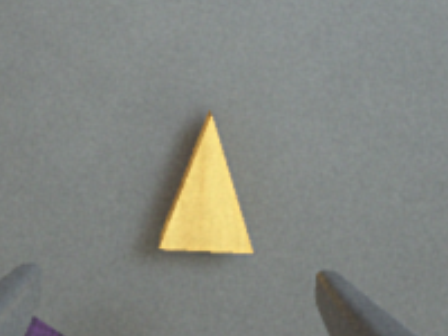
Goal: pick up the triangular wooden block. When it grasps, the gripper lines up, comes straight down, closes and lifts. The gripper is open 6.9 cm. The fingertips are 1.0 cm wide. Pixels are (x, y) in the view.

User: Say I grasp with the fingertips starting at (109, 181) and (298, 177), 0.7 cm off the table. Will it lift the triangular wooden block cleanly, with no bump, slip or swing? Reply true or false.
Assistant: true
